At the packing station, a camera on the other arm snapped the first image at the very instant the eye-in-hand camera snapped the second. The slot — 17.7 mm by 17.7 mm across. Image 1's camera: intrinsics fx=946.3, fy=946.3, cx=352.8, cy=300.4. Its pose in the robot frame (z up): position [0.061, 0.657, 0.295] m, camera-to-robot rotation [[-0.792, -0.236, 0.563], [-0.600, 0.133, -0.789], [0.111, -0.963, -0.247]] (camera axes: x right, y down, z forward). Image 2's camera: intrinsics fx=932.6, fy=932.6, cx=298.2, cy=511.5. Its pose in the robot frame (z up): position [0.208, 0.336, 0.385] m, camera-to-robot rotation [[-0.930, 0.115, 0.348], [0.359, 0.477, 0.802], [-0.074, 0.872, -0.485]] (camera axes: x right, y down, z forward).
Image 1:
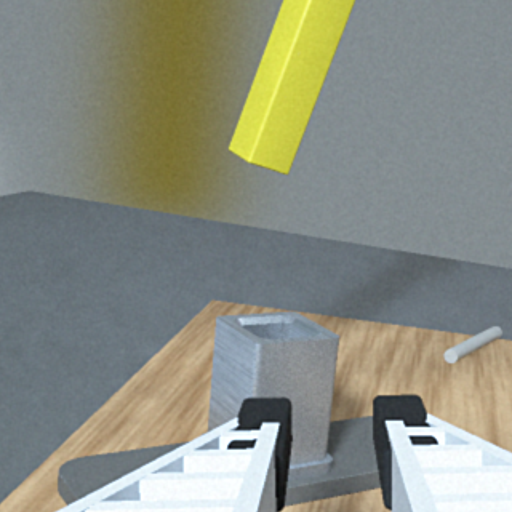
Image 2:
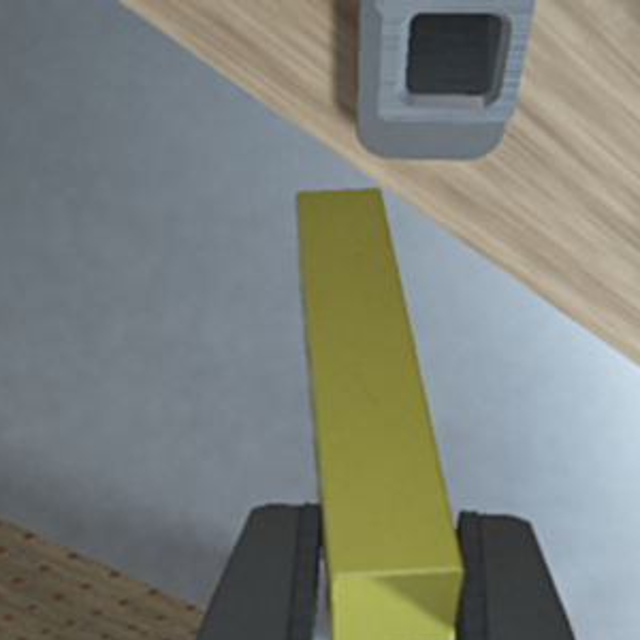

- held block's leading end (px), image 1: [257, 162]
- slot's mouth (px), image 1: [277, 326]
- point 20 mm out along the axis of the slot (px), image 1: [283, 260]
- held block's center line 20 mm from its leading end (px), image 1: [281, 99]
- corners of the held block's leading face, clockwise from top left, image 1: [228, 150], [266, 162], [287, 175], [248, 162]
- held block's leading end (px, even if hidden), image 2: [338, 227]
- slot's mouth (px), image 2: [451, 61]
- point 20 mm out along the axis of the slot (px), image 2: [452, 129]
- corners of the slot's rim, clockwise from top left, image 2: [409, 17], [504, 19], [490, 101], [403, 99]
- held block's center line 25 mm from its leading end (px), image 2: [350, 310]
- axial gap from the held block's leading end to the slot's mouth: 46 mm
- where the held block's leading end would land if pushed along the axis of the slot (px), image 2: [350, 61]
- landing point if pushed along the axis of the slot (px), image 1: [245, 308]

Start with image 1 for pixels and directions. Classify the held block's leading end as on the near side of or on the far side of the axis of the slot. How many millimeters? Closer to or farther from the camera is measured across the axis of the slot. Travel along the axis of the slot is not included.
far side, 17 mm

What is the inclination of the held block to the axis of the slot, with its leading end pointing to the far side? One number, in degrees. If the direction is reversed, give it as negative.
0

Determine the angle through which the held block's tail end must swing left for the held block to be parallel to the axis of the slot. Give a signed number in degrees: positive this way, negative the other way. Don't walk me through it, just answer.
16

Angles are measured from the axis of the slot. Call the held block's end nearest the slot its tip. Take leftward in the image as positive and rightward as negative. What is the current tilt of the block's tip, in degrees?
16°
